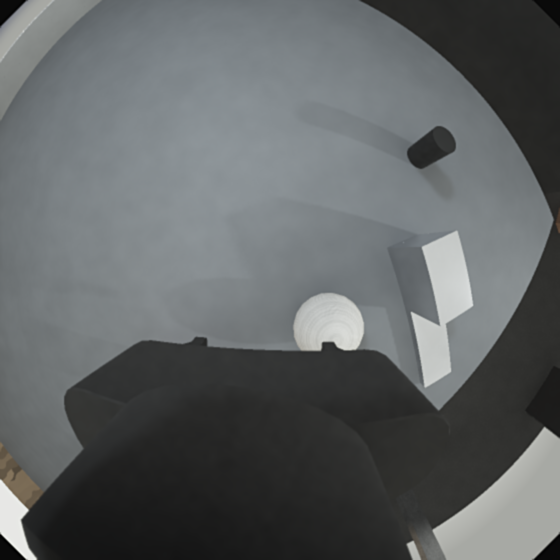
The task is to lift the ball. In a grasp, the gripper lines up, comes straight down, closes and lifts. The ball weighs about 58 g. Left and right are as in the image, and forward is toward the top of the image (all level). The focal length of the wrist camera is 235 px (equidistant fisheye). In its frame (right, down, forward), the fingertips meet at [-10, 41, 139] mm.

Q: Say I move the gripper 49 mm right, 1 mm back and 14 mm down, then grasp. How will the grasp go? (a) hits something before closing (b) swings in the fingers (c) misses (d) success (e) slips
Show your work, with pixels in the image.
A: Open fingertips: [285, 339] and [384, 337]
Their height above the table: 59 mm
Way in: clear.
Between the pads: nothing. They close 2 mm short of it.
Answer: c

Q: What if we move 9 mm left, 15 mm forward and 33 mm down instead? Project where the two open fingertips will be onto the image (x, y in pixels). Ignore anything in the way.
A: [207, 308] and [302, 311]

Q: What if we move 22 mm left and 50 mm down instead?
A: [200, 320] and [284, 323]

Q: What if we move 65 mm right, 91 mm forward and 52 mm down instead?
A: [305, 208] and [387, 215]

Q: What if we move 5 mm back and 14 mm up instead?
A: [201, 359] and [324, 364]

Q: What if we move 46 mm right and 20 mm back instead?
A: [280, 373] and [384, 369]

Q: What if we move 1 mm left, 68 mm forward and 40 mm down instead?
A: [218, 237] and [312, 238]

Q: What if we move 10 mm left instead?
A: [193, 342] and [305, 347]
